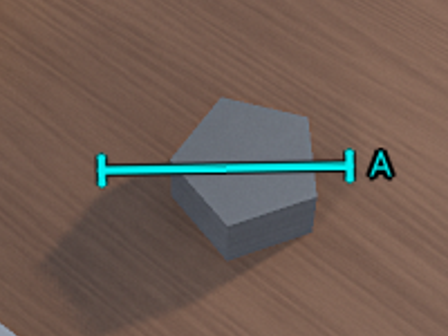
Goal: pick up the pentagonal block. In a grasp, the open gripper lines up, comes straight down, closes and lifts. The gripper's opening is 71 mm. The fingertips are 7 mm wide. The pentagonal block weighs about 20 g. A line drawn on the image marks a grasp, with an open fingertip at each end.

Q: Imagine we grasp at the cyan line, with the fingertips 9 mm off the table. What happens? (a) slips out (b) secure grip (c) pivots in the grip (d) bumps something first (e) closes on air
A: b
